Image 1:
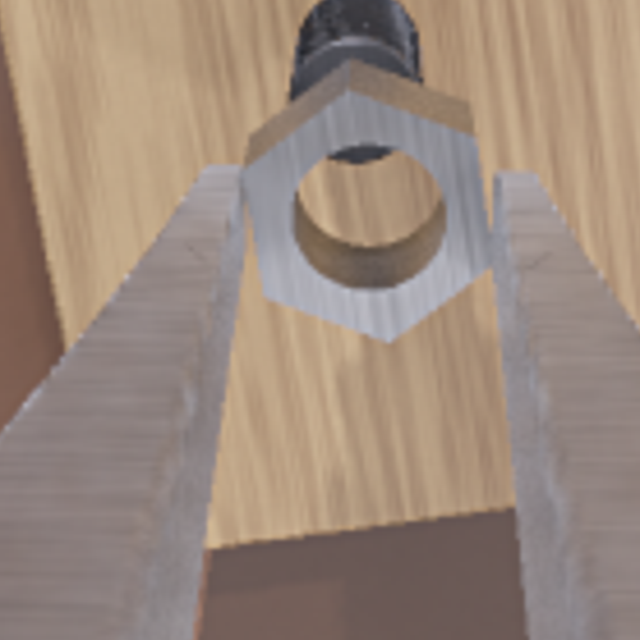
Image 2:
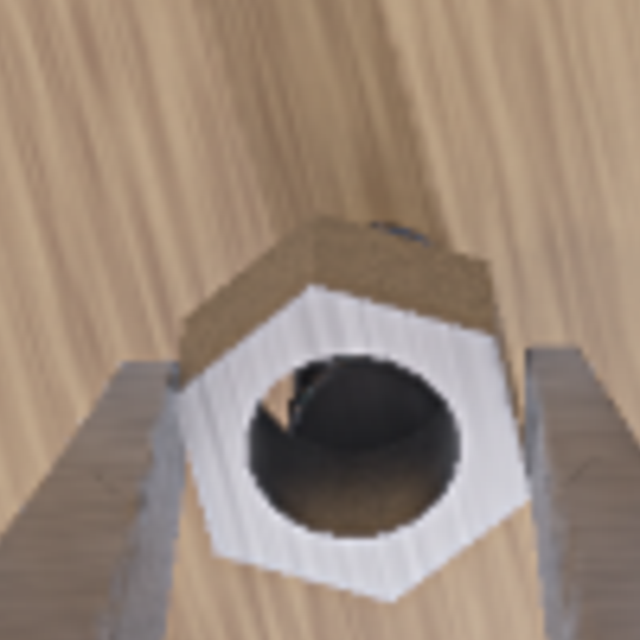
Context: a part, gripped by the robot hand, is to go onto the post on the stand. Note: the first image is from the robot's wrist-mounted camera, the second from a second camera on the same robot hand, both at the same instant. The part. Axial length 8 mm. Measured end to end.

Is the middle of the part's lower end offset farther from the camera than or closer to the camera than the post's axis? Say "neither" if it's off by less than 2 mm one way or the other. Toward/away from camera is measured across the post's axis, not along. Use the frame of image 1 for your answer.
farther
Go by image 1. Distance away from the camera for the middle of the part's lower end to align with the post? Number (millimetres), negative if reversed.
-5.3
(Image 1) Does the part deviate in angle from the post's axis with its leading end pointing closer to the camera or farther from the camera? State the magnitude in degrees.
0°
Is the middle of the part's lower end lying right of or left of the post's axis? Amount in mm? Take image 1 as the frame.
right, 1.2 mm
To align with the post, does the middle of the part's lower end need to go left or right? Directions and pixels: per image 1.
left
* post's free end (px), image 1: [355, 102]
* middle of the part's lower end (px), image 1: [369, 177]
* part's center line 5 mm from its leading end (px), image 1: [369, 200]
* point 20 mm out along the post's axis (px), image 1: [351, 195]
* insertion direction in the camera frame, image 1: [0.00, -0.21, 0.98]
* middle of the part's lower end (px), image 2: [353, 363]
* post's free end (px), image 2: [379, 438]
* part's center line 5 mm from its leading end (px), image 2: [353, 412]
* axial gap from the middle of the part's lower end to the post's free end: 1.1 mm
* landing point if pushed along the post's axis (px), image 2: [354, 352]
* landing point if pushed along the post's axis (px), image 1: [370, 172]
